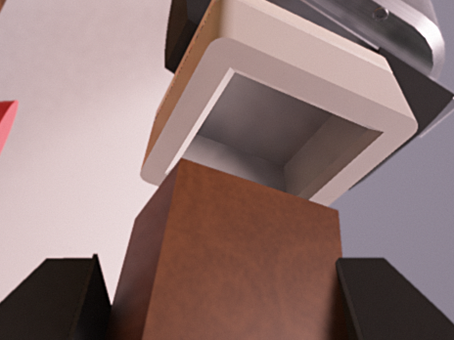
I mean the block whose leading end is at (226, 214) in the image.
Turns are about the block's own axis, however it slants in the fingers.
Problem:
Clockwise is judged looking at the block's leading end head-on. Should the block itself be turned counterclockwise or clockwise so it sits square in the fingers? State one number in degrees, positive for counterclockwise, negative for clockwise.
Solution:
-24
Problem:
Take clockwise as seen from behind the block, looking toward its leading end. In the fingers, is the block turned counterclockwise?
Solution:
No
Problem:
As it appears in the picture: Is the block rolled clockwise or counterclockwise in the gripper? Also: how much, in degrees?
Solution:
24° clockwise
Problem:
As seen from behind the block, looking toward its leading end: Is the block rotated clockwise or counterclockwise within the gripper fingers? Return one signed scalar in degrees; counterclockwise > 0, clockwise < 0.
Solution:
-24
